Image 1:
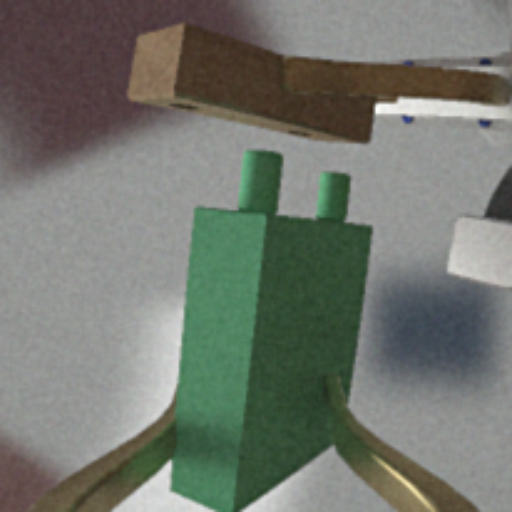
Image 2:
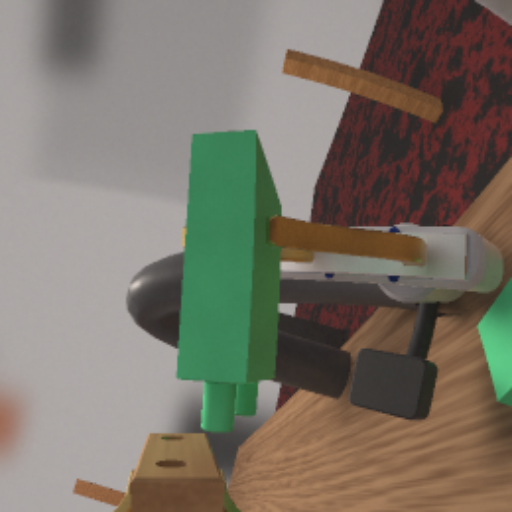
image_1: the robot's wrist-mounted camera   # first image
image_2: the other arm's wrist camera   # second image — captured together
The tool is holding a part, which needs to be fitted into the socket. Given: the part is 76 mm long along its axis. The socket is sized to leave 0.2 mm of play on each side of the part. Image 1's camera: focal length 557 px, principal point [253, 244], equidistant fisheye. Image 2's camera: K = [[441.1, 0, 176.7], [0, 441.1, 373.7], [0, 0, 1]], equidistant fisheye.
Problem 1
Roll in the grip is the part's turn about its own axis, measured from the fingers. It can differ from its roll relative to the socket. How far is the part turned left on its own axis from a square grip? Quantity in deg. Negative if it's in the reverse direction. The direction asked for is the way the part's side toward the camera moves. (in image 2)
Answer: -31
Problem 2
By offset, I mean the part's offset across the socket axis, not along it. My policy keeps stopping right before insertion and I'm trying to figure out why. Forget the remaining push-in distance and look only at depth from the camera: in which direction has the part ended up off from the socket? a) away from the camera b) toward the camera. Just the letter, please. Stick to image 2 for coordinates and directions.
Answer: b
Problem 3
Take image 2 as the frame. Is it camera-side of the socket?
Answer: Yes.
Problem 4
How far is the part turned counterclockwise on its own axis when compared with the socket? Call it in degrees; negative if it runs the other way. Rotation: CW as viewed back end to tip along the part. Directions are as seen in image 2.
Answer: -19
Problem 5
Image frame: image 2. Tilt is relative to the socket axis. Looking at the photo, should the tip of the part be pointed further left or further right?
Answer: It should be pointed further right.
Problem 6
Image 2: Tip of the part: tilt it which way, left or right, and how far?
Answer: 4° to the right
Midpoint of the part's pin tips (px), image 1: [304, 163]
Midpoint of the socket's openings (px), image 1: [249, 121]
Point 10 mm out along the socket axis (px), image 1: [243, 159]
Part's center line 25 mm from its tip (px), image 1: [293, 268]
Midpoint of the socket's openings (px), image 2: [172, 449]
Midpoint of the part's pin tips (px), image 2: [232, 421]
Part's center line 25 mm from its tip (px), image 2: [238, 337]
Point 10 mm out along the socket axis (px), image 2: [172, 417]
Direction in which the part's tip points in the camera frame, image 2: [-0.06, 1.00, 0.04]
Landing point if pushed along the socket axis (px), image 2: [231, 451]
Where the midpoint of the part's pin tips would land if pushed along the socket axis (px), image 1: [310, 125]
